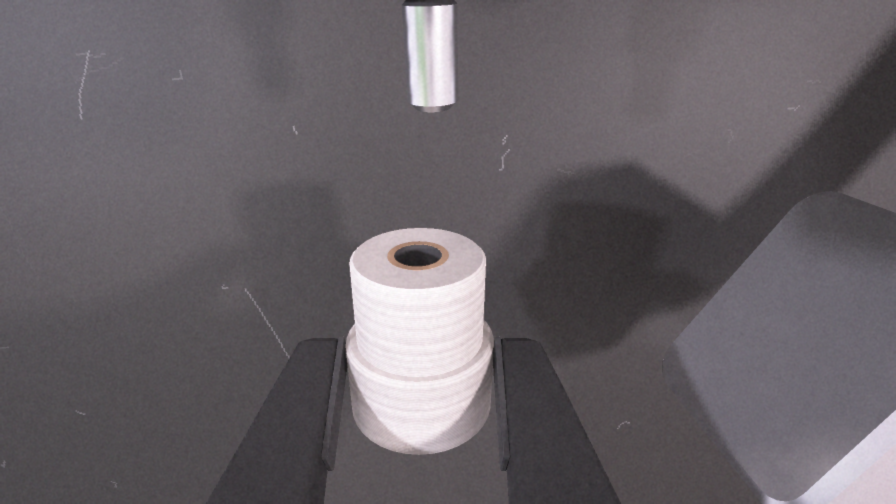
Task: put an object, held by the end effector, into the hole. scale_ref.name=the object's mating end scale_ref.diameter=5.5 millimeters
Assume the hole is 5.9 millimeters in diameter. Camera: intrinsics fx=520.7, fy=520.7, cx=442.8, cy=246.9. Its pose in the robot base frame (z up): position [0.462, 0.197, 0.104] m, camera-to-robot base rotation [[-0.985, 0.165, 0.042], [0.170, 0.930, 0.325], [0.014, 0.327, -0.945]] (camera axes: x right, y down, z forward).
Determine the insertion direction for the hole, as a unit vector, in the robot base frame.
[0.17, 0.98, -0.14]
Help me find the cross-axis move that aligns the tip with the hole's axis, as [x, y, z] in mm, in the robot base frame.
[2.0, -0.3, 0.1]
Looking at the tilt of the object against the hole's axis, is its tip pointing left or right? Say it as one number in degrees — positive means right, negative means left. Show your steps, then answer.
Tip at (433, 107)
10 mm back along its center line: (429, 6)
If it were straight, that would be at (432, 5)
The difference has a component of 2.8 px left
At about 10.1 px/mm, that's 2.8 / 10.1 = 0.3 mm
Its back end leans asin(0.3 / 10) = 2° that way, so its tip points right
Final answer: 2
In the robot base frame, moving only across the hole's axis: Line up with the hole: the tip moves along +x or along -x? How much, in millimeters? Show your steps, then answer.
Move right ≈ -2.0 mm, along [-0.99, 0.16, -0.02]
Move to the far side ≈ -0.1 mm, along [0.00, -0.14, -0.99]
x: -2.0 × -0.99 + -0.1 × 0.0 = 2.0 mm
Final answer: 2.0 mm +x
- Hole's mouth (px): (418, 255)
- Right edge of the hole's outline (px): (442, 254)
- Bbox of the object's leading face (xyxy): [415, 103, 450, 112]
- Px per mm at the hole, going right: 8.1
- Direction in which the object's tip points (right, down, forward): [0.03, 0.87, 0.49]
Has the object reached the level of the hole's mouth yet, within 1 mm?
No
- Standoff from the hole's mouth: 17.9 mm
